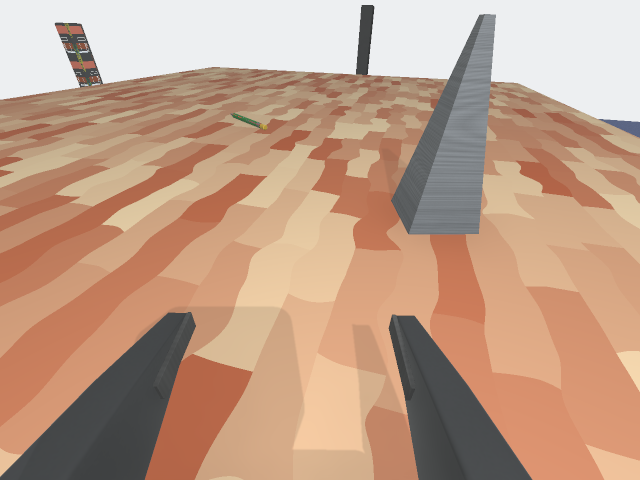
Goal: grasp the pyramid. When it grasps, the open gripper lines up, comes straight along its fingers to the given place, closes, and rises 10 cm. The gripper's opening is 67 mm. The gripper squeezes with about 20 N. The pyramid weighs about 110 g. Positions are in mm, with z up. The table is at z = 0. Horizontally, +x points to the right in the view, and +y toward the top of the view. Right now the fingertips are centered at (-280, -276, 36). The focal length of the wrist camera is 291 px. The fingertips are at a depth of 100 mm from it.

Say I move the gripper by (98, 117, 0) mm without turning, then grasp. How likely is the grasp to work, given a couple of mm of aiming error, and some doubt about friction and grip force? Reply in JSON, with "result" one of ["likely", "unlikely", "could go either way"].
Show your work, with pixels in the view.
Open fingertips: (402, 182) and (501, 184)
Their height above the table: 35 mm
Way in: clear.
The fingers overlap it by 4 mm from their tips.
Width at the pads: 39 mm
Once gripped, the pads press on it about 10° from head-on.
Weight: about 110 g
Center of mass: (443, 173)
The pads can hold that.
Answer: {"result": "likely"}
